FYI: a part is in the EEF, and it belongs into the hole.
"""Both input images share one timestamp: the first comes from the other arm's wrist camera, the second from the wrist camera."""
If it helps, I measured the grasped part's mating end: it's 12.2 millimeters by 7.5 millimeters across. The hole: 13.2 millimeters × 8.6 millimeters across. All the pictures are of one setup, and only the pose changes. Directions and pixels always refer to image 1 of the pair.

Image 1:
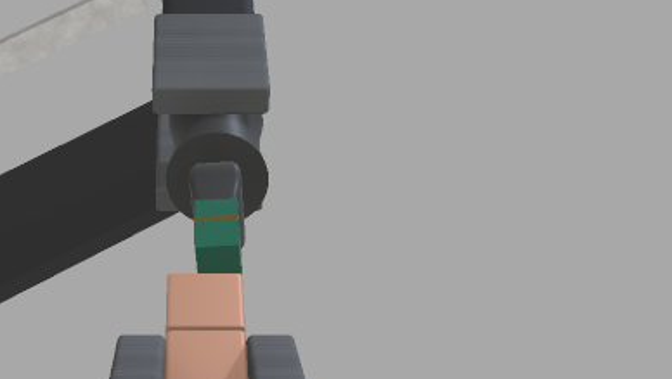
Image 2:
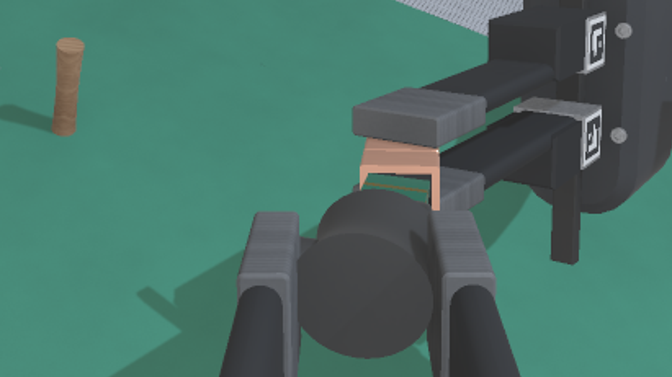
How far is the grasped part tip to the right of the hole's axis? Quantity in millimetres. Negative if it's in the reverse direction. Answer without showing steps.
2.6

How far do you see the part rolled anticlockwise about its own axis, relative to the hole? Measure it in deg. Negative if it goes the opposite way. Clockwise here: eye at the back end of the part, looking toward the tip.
-5

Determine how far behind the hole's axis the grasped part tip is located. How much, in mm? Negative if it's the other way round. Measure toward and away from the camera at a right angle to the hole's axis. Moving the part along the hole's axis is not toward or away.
0.1

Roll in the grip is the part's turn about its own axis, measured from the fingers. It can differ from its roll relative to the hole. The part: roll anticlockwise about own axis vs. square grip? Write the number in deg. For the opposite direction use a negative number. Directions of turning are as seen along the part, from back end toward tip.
-5

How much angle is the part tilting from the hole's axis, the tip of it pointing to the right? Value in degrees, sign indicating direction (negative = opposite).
0
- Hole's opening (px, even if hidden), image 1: (204, 309)
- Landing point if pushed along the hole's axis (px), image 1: (220, 309)

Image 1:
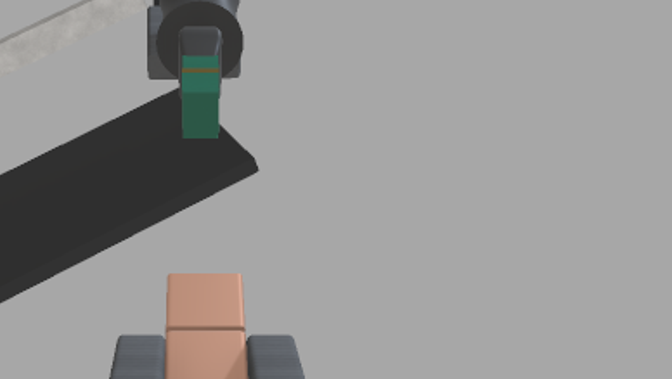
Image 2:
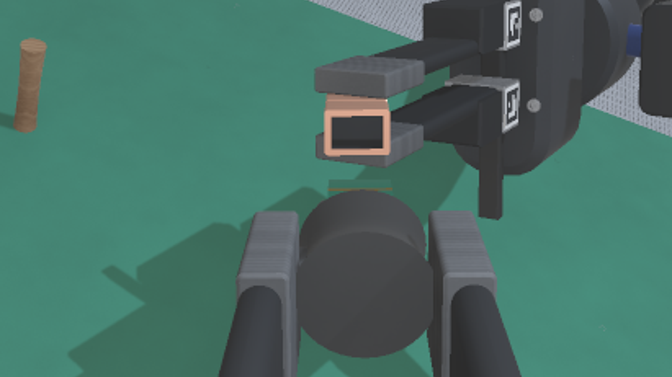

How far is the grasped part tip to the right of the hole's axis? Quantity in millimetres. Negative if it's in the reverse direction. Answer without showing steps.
-0.3

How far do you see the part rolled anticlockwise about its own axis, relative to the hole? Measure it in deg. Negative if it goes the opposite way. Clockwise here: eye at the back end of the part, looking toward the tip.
0

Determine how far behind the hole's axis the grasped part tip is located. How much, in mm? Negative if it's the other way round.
0.0

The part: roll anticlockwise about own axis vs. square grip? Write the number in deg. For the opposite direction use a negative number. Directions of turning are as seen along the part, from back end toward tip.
0

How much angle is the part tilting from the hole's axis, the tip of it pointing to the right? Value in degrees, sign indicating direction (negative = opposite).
0
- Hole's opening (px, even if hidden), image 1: (204, 309)
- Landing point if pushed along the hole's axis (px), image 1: (202, 309)

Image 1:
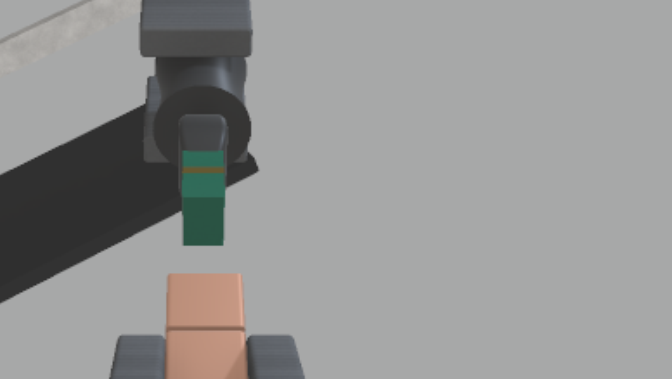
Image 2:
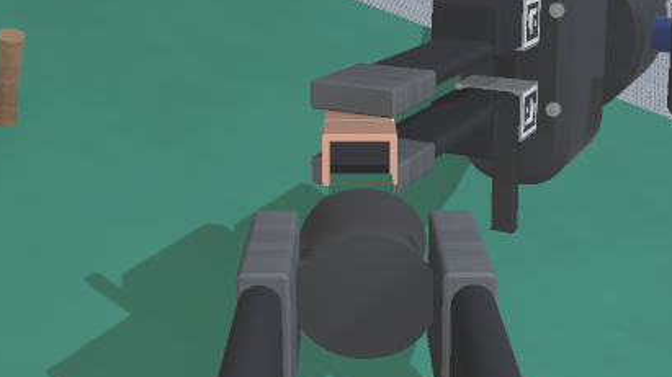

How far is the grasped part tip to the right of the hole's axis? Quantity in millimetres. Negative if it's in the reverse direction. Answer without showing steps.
0.0

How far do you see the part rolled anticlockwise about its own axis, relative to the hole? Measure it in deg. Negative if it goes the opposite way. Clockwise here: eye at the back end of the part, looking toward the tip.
0

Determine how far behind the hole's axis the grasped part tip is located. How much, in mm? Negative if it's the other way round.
0.0

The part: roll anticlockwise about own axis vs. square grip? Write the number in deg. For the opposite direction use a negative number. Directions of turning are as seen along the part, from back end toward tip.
0

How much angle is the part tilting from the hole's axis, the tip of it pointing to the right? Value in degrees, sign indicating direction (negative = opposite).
0
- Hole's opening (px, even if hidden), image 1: (204, 309)
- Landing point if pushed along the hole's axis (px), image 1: (204, 309)

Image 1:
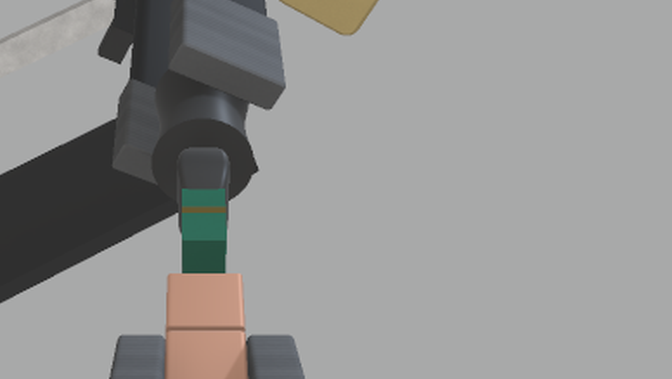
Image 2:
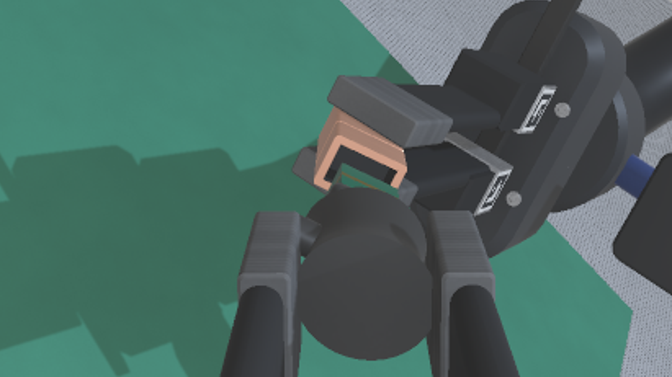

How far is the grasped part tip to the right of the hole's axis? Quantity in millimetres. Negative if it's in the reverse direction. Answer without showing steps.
0.0

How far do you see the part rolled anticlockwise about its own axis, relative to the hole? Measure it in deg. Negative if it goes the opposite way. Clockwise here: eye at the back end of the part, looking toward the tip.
0

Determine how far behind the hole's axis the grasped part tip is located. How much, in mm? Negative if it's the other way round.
-0.1

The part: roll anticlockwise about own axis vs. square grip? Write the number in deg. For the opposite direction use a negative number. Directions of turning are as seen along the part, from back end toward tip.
-27

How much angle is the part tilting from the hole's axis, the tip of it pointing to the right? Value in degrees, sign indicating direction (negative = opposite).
0
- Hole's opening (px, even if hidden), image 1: (204, 309)
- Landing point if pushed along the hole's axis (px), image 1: (204, 309)

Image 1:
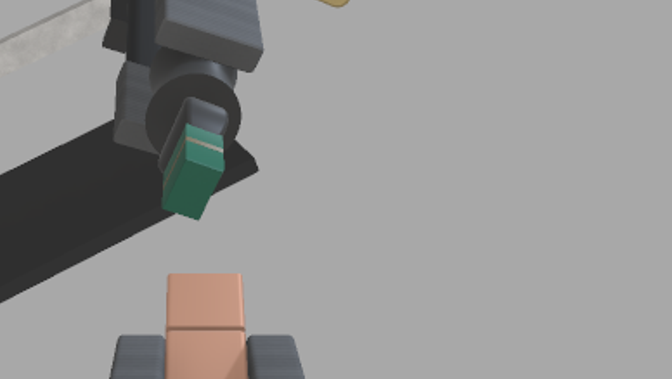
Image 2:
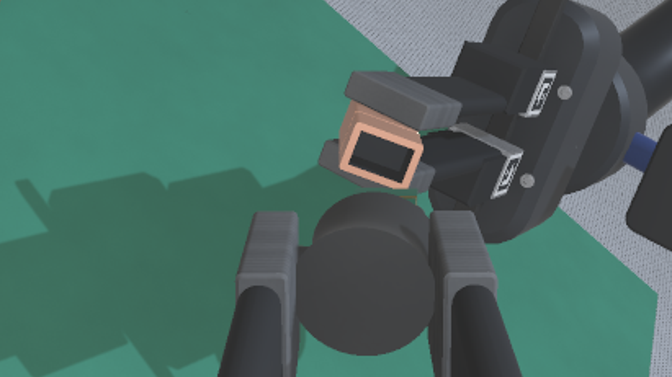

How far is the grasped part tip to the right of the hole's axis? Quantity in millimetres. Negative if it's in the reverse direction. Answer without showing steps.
-1.9

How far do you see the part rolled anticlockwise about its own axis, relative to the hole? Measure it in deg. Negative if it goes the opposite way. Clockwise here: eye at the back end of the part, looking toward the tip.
22

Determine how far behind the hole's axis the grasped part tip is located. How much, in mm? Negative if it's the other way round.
-0.6

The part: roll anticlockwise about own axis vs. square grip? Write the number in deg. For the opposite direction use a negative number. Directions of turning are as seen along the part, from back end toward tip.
1

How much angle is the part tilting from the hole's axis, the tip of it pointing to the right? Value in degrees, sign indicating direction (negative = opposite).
0
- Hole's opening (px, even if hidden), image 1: (204, 309)
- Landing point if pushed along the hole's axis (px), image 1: (192, 307)

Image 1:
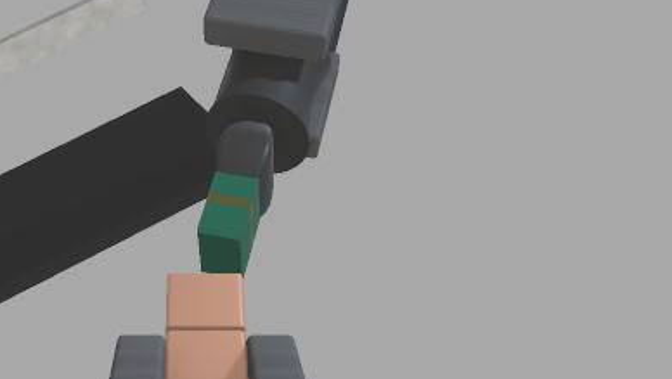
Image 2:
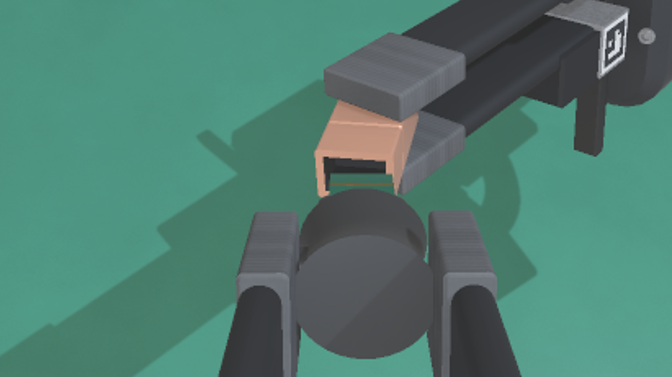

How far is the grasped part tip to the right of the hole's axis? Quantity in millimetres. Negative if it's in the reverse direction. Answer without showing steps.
2.7

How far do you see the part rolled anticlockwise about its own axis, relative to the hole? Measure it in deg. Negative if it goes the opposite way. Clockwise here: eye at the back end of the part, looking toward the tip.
-2

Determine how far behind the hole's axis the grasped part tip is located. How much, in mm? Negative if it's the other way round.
-3.1

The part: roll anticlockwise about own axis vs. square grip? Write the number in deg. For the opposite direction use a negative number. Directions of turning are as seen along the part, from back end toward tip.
-1

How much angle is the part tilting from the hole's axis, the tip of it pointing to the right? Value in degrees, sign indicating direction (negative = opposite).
-16
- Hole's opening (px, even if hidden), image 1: (204, 309)
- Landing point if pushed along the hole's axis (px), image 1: (221, 295)
